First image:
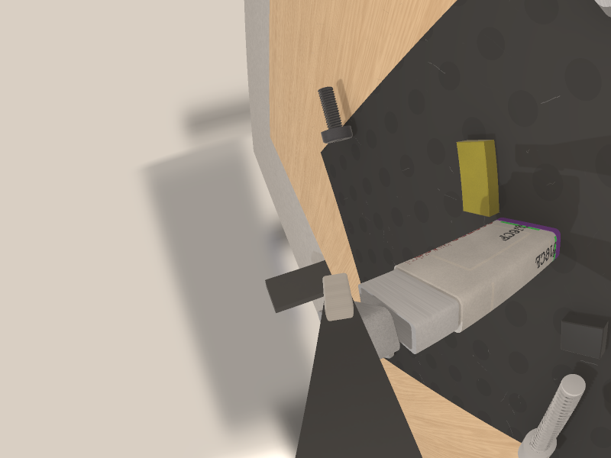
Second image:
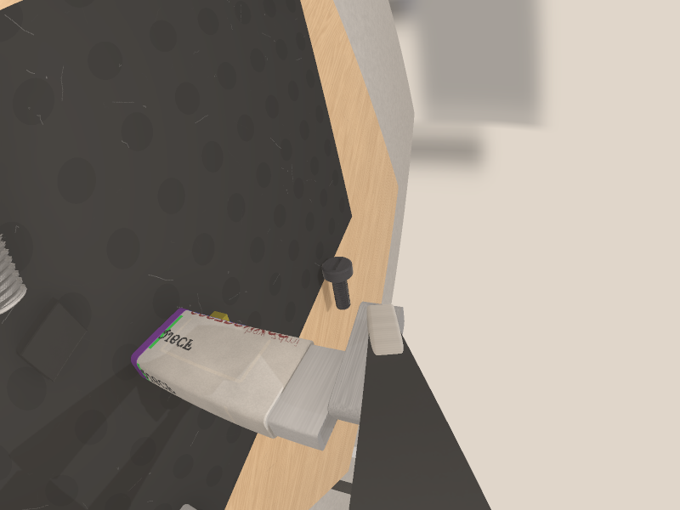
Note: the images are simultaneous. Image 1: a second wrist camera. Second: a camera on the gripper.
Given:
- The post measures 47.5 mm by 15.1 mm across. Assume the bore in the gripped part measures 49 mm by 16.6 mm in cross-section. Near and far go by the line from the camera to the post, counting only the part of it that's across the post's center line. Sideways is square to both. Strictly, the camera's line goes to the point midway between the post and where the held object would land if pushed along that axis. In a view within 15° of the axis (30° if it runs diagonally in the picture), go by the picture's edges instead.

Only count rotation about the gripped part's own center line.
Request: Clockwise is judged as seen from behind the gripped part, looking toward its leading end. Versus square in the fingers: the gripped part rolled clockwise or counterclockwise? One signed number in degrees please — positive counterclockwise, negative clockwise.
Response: +28

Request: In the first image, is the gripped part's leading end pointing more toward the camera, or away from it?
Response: away
